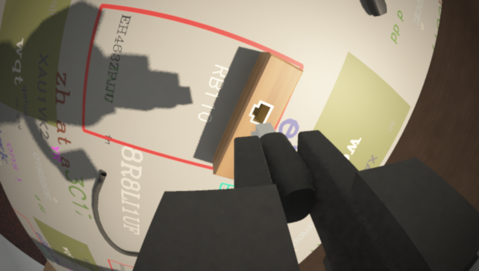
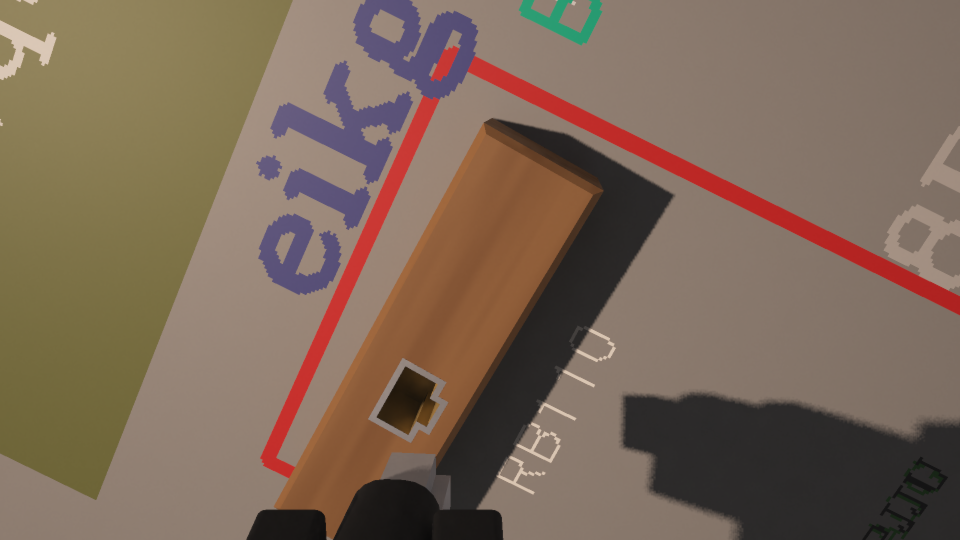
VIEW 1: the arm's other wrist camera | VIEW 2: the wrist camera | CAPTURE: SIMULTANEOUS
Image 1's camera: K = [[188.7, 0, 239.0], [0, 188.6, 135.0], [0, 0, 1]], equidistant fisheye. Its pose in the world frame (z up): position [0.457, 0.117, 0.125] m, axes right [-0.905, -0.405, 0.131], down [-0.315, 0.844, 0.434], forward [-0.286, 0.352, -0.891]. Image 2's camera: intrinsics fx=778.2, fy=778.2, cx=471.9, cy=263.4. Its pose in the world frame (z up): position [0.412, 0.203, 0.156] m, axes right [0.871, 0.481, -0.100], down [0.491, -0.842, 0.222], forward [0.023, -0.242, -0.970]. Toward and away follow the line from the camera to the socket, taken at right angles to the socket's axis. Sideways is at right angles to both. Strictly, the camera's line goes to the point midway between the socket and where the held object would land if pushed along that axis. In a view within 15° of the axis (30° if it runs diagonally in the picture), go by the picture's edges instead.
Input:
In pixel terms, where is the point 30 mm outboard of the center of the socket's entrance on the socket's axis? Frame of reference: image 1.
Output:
(277, 135)
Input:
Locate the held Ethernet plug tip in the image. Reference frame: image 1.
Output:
(263, 134)
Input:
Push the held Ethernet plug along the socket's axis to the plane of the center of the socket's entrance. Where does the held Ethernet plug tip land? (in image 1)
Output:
(250, 113)
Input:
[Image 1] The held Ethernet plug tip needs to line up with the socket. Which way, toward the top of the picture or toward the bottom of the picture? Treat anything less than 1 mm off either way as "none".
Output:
none
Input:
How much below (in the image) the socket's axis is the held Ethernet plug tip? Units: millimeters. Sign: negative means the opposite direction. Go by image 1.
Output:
-0.8
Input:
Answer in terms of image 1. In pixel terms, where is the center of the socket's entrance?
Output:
(261, 113)
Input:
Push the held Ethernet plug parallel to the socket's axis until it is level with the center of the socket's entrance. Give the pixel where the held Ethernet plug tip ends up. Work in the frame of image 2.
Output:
(441, 409)
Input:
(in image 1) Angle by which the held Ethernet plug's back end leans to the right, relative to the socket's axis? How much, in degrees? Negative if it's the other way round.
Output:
-0.8
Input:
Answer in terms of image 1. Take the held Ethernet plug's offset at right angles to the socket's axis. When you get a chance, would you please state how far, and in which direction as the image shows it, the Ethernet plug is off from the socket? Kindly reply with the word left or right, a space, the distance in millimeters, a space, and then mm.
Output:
left 6.7 mm
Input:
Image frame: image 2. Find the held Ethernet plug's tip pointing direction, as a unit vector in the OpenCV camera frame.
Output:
[0.08, -0.19, 0.98]
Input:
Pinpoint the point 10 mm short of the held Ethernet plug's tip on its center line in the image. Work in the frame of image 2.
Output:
(402, 522)
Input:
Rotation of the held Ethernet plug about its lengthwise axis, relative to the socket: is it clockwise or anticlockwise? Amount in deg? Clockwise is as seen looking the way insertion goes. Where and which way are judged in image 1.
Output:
28.8° anticlockwise
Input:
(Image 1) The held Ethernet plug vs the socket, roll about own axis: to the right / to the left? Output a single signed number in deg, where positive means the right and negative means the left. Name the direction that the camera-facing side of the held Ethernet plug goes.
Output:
-28.8
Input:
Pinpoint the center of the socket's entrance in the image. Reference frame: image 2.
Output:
(406, 400)
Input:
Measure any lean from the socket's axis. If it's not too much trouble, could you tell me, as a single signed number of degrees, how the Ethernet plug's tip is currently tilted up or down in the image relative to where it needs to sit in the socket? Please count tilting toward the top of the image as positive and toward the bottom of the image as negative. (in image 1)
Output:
+2.0°
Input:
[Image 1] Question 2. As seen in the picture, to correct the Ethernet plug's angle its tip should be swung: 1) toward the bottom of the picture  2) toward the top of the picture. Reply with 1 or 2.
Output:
1
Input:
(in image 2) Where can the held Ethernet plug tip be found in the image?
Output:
(414, 488)
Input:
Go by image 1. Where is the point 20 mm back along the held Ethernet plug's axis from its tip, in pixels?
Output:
(275, 160)
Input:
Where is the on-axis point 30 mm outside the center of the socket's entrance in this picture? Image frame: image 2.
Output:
(370, 478)
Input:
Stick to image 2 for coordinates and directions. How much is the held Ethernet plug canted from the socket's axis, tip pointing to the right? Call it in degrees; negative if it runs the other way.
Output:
-0.2
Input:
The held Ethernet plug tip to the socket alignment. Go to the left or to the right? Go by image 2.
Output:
Left
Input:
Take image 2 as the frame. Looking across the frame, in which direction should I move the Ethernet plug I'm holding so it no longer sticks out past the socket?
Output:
To the left.
